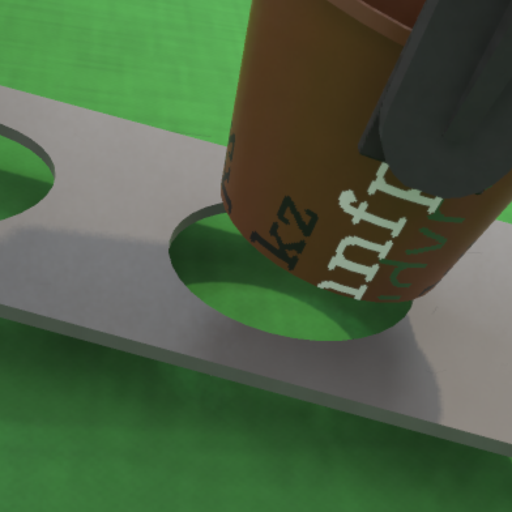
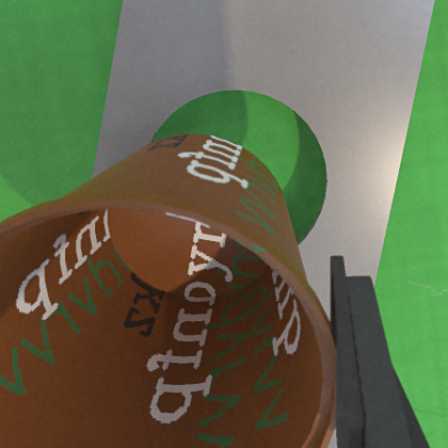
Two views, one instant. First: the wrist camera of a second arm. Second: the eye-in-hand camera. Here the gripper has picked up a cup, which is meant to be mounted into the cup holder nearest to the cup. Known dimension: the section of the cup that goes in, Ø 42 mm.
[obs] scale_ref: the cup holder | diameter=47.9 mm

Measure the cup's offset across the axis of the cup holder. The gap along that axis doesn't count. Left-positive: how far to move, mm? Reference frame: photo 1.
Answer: 5.3 mm
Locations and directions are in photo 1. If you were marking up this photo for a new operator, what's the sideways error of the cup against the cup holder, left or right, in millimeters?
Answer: Right, 5.3 mm
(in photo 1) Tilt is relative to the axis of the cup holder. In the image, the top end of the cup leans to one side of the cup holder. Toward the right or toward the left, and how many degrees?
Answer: Toward the right, 10°
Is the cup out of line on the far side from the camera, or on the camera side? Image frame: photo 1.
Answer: On the camera side, 6.9 mm.
